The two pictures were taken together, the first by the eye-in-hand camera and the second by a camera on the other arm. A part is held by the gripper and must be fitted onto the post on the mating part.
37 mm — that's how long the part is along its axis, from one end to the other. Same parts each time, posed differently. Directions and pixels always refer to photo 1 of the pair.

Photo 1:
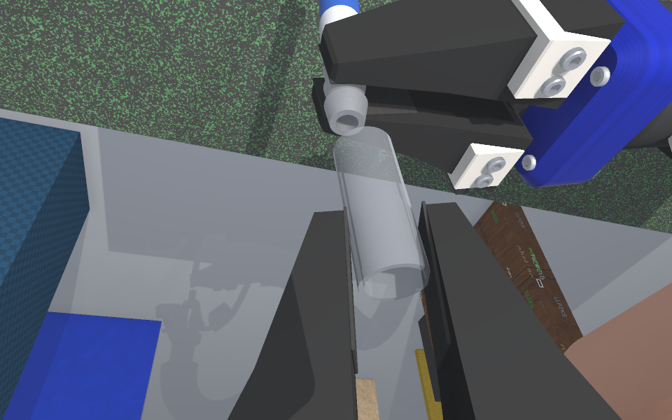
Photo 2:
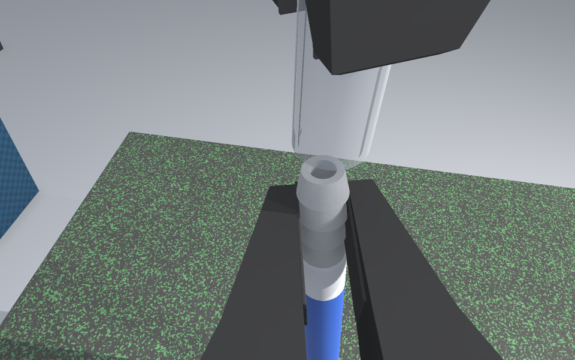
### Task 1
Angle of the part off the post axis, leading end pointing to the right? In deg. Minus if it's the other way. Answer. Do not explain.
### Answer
-6
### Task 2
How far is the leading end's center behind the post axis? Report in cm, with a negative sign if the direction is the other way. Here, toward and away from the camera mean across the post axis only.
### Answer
-0.02
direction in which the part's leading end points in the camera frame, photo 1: [-0.13, -0.78, 0.61]

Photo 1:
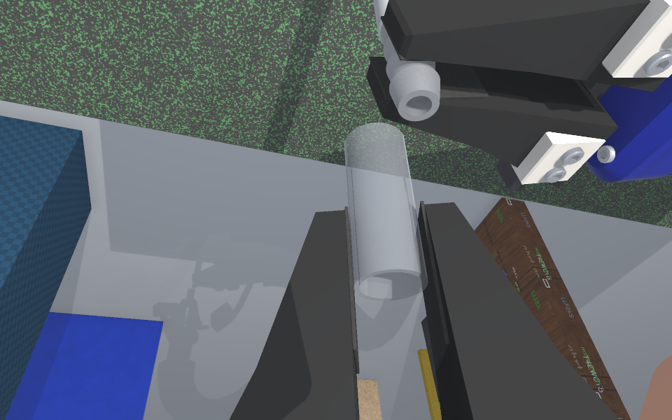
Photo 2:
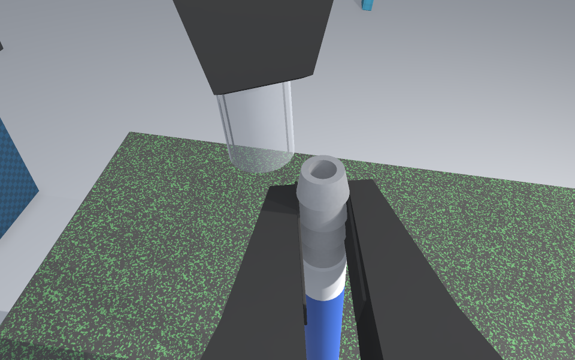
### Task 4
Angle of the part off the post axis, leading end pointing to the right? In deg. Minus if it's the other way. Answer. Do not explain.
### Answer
0
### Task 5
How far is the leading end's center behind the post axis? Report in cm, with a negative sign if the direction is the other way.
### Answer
0.89
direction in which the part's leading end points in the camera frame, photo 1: [-0.04, -0.82, 0.56]
